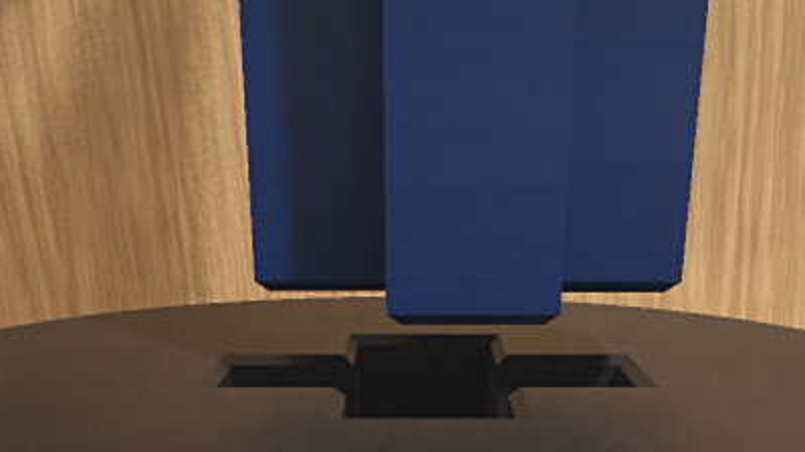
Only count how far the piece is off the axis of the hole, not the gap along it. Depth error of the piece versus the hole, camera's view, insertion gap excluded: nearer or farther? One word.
farther
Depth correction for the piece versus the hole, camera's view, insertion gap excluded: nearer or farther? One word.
nearer
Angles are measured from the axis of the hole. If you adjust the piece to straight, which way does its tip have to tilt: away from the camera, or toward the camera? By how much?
Toward the camera, 5 degrees
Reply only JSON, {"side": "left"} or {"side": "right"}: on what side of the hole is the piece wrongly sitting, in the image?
{"side": "right"}
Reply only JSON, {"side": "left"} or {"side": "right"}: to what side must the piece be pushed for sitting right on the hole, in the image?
{"side": "left"}
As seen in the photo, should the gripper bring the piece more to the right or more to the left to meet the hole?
It should bring it more to the left.
